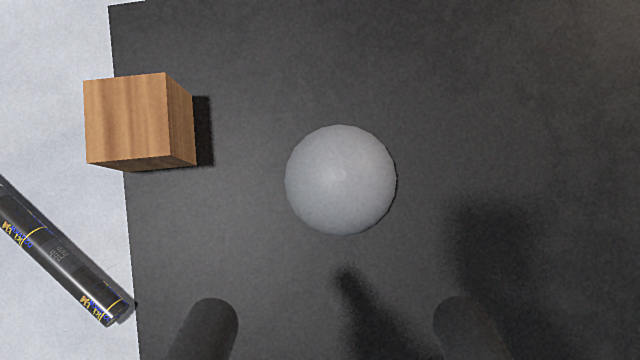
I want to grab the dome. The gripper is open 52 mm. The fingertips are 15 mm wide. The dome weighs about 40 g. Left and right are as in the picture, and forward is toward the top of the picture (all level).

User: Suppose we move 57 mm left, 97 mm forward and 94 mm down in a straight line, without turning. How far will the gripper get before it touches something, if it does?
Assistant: About 138 mm
